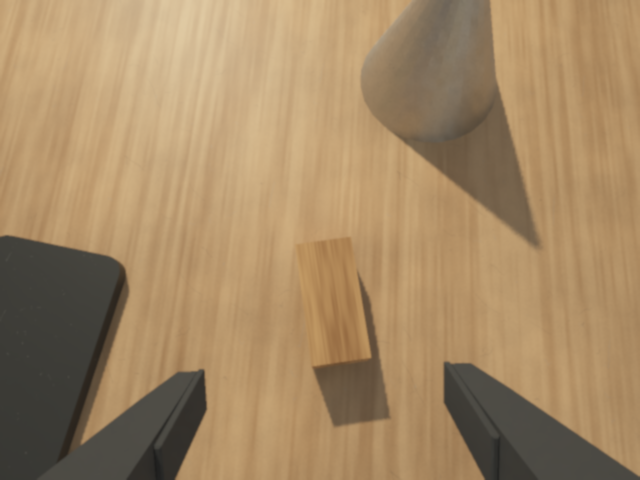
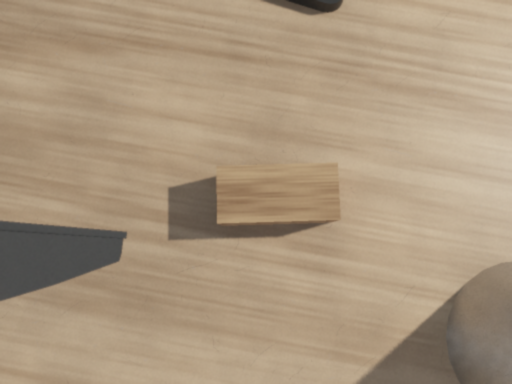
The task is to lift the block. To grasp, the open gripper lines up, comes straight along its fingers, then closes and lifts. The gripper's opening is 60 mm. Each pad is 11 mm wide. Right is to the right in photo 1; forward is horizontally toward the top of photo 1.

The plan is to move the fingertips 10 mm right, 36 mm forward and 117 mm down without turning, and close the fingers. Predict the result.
It's held firmly, and lifts cleanly.

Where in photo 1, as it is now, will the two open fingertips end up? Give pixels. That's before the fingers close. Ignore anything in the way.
(284, 313) and (404, 309)

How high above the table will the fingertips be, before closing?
18 mm

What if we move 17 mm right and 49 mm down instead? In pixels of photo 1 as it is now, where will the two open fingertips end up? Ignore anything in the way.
(288, 389) and (462, 384)

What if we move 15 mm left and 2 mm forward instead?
(147, 381) and (383, 374)

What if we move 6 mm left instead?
(181, 389) and (418, 381)

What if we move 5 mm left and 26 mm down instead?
(207, 389) and (406, 383)
